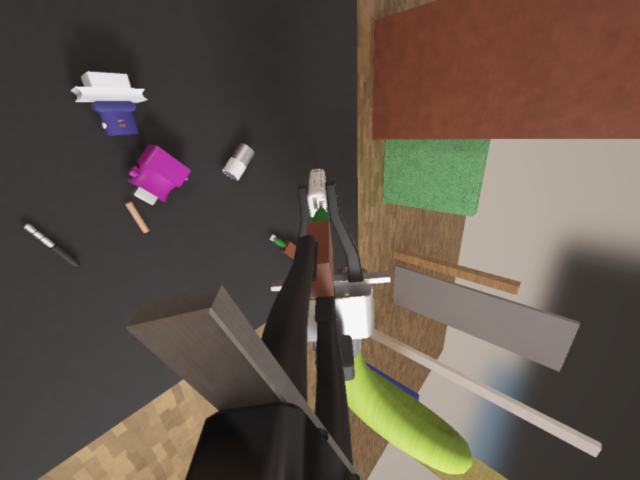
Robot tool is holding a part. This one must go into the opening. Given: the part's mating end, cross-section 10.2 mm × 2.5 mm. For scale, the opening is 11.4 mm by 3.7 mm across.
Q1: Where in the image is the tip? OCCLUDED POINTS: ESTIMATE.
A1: [321, 206]

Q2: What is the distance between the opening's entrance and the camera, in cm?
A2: 22.4 cm

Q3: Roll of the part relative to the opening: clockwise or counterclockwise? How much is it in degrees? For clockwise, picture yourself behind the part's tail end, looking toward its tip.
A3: counterclockwise, 1 degree

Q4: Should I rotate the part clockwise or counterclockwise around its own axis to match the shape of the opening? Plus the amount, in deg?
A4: clockwise, 1 degree

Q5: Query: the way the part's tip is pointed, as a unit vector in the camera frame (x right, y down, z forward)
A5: [0.02, -0.56, 0.83]

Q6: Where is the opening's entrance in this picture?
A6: [315, 203]

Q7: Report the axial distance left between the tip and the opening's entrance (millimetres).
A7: 11 mm

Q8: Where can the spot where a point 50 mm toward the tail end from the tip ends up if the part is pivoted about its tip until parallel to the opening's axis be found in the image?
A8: [321, 246]

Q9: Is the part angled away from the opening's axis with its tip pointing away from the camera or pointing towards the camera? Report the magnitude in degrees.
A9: away, 3 degrees

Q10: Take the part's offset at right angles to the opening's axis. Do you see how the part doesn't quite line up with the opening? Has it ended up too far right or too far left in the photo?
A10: It's ended up too far right.

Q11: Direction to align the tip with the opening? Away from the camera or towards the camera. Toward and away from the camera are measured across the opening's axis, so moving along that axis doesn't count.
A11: away

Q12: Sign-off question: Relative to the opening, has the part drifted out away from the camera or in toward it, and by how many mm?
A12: In toward the camera, 4 mm

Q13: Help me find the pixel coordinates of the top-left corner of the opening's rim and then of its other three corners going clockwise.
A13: [311, 197], [316, 197], [318, 209], [313, 209]

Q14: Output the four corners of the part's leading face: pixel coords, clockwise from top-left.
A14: [319, 201], [322, 200], [323, 211], [320, 211]

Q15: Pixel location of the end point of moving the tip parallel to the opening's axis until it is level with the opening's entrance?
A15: [321, 199]

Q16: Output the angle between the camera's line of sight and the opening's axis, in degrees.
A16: 30 degrees

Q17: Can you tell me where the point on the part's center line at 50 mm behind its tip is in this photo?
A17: [320, 242]

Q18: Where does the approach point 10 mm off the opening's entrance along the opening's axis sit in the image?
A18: [314, 209]

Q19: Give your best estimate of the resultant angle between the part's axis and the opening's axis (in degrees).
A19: 3 degrees
